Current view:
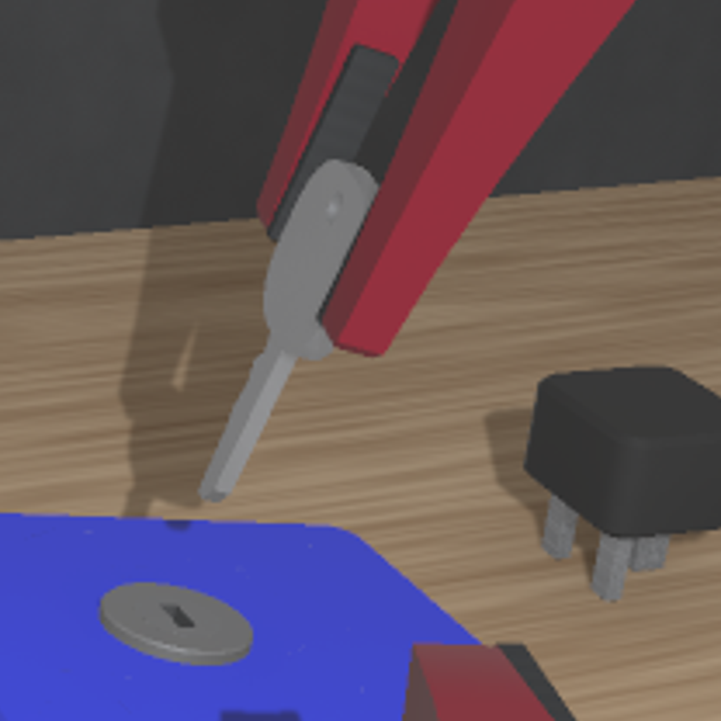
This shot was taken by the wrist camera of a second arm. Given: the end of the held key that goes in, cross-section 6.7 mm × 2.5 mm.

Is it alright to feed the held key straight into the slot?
Not yet. Swing the held key's tail end 11° to the left and 5° further from the camera, pivoting on its tip. Roll it 10° anticlockwise, as seen from its tail end. Then guide it straight in.
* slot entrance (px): [177, 615]
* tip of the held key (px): [208, 497]
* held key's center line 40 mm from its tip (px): [332, 240]
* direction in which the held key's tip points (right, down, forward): [-0.34, 0.79, 0.52]
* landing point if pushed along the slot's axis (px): [177, 616]
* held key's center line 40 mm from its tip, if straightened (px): [279, 216]
